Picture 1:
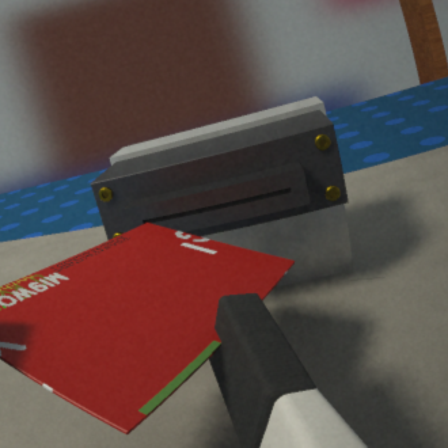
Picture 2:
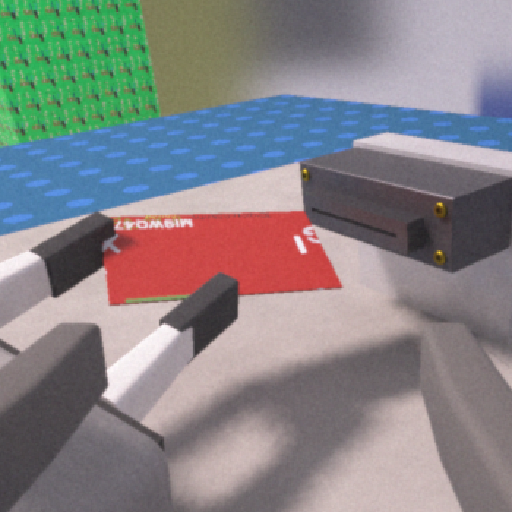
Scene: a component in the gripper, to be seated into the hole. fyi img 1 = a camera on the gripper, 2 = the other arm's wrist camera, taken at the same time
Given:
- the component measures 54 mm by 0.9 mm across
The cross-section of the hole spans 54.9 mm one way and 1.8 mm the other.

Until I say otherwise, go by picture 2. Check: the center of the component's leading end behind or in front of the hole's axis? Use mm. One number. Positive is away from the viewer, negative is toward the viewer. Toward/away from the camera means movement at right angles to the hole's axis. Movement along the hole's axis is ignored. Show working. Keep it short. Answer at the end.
Picture 2: tip at (322, 246), hole at (351, 221)
Picture 1: tip at (216, 242), hole at (215, 207)
Let g be the gap along the axis, d the offset away from picture 2's camera, and s the offset downward in picture 2
s ≈ 6.0 mm
In picture 2 it looks 14.6 mm out along the axis: 0.79 g + 0.61 d - 0.01 s = 14.6
In picture 1 it looks 3.2 mm across the axis (right is positive): -0.62 d + 0.79 s = 3.2
Solving: g = 16.6 mm, d = 2.5 mm
Answer: 2.5
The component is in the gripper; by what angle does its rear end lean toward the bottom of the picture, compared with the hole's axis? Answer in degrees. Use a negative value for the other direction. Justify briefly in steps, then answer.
Tip at (322, 246)
50 mm back along its center line: (201, 253)
If it were straight, that would be at (218, 284)
The difference has a component of 35.3 px toward the top of the picture
At about 2.65 px/mm, that's 35.3 / 2.65 = 13.3 mm
Its rear end leans asin(13.3 / 50) = 15° that way, so its tip points toward the bottom of the picture
Answer: -15
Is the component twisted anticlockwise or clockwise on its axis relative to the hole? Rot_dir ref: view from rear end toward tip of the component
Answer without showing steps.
Clockwise
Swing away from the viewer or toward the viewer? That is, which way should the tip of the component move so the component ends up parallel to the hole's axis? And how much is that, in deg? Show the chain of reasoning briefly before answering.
If it were straight, the component would be seen about 55° from end-on
It's seen about 70° from end-on
Its rear end leans 70 - 55 = 15° away from the viewer, so its tip points toward the viewer
Answer: 15 degrees away
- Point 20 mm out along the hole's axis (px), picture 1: (210, 228)
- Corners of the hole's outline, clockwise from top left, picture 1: (143, 220), (289, 187), (290, 192), (145, 224)
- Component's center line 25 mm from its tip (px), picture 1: (178, 268)
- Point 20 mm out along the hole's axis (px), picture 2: (314, 234)
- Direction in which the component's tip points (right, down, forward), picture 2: [0.93, -0.09, 0.35]
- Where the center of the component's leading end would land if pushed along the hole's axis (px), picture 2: (352, 236)
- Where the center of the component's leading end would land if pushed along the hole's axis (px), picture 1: (220, 223)
